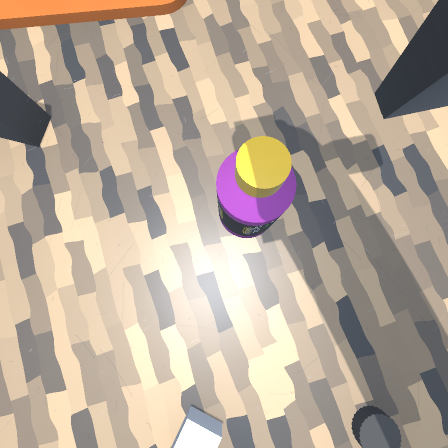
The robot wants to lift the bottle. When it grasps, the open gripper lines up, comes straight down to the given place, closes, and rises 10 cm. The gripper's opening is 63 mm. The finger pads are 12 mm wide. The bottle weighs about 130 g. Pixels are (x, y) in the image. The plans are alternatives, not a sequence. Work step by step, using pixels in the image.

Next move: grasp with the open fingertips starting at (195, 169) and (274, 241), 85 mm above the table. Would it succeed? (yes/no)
Way in: clear.
The fingers overlap it by 5 mm from their tips.
They meet a corner or a slope.
That's too steep for friction to hold.
Answer: no

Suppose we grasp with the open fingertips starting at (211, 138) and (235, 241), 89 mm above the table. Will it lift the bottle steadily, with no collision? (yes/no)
Way in: clear.
The fingers overlap it by 2 mm from their tips.
They meet a corner or a slope.
That's too steep for friction to hold.
Answer: no
